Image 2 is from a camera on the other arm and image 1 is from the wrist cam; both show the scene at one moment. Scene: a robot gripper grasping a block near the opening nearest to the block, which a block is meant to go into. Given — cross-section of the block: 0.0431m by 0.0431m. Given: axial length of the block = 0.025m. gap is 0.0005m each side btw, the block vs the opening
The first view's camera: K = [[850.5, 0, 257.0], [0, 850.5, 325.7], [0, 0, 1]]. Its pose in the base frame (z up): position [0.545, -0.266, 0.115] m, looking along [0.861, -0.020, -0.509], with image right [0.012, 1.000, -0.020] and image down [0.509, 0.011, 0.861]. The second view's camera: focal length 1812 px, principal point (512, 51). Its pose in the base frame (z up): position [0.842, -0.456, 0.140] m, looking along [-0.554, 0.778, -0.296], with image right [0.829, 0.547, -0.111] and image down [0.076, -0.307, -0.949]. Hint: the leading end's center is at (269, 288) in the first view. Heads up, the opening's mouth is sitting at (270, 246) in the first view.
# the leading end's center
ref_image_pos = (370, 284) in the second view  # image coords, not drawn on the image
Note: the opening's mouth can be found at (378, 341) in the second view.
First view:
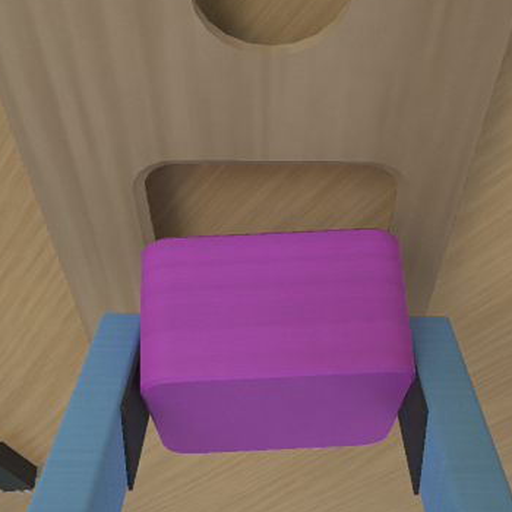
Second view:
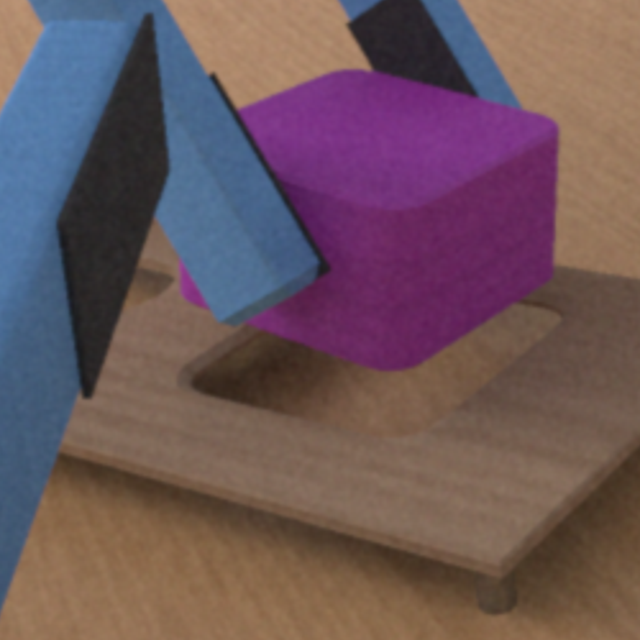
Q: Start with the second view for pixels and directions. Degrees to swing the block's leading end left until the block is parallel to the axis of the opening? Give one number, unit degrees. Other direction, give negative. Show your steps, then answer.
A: Leading end at (370, 284)
20 mm back along its center line: (371, 160)
If it were straight, that would be at (351, 160)
The difference has a component of 19.1 px right
At about 6.85 px/mm, that's 19.1 / 6.85 = 2.8 mm
Its rear end leans asin(2.8 / 20) = 8° that way, so its leading end points left
=> -8
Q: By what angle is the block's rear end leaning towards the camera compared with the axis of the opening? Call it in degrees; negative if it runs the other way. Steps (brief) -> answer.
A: If it were straight, the block would be seen about 66° from end-on
It's seen about 64° from end-on
Its rear end leans 66 - 64 = 2° towards the camera, so its leading end points away from the camera
=> 2
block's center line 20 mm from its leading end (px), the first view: (275, 391)
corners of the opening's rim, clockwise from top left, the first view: (139, 167), (402, 169), (374, 308), (166, 306)
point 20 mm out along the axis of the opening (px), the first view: (269, 337)
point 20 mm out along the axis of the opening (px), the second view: (360, 219)
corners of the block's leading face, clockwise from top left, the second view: (170, 296), (347, 207), (561, 273), (398, 378)
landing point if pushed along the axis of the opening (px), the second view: (378, 341)
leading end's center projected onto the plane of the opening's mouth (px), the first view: (270, 246)
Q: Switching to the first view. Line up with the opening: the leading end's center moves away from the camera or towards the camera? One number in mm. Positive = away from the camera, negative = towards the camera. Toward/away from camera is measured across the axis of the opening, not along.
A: -0.1
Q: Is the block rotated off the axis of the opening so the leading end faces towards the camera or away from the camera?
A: towards
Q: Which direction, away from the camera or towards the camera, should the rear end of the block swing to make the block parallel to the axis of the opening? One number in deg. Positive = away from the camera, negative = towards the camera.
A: -7
